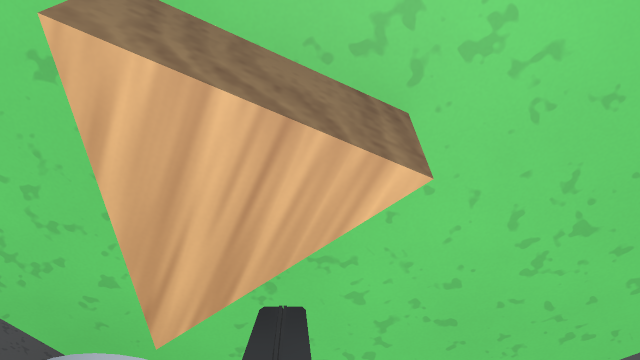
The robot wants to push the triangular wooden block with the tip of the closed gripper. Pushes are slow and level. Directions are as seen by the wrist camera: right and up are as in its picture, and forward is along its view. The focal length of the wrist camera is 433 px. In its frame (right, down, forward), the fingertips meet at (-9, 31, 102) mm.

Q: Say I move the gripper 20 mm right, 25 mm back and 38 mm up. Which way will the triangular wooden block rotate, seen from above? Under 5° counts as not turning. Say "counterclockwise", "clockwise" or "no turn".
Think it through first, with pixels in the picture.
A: The push goes from (283, 312) to (383, 141).
In the picture, it goes mostly up.
The center of mass is at (227, 170). Projected to the push's height, it's at (225, 175).
The push's line passes right of the center of mass.
Pushing up, right of the center of mass, turns it counterclockwise.
Answer: counterclockwise
